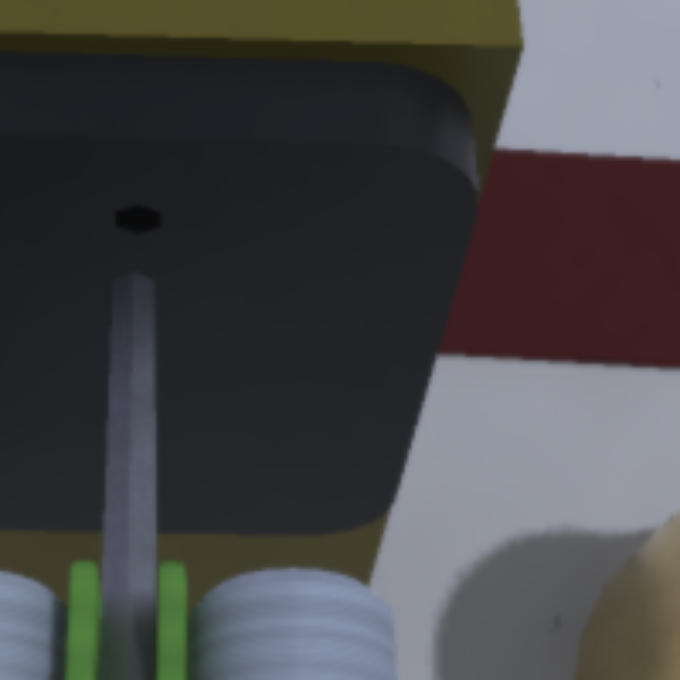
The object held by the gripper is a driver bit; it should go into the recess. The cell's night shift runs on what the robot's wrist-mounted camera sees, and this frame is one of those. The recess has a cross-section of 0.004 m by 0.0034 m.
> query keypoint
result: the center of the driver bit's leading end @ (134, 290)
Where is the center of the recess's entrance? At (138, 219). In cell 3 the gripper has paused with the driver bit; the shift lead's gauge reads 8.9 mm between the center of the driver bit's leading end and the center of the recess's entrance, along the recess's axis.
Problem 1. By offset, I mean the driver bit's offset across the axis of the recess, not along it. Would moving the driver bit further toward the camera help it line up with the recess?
No

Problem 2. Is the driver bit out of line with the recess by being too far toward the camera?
Yes

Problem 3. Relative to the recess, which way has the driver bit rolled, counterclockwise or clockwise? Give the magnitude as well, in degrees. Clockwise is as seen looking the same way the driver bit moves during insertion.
Hard to tell from this view: probably between 9 degrees clockwise and 23 degrees counterclockwise. I'd look again from closer, or from another side.

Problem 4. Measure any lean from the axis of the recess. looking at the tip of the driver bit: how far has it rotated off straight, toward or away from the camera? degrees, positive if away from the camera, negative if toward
+28°

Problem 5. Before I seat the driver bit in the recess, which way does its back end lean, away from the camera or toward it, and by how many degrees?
Toward the camera, by 28 degrees.

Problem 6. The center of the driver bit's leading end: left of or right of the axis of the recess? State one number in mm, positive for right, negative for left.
-0.1
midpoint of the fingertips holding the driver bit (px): (135, 636)
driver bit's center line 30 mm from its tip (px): (129, 558)
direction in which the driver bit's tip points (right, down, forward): [-0.03, -0.50, 0.87]
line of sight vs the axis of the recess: 56 degrees
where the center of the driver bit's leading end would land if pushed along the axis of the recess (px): (136, 186)
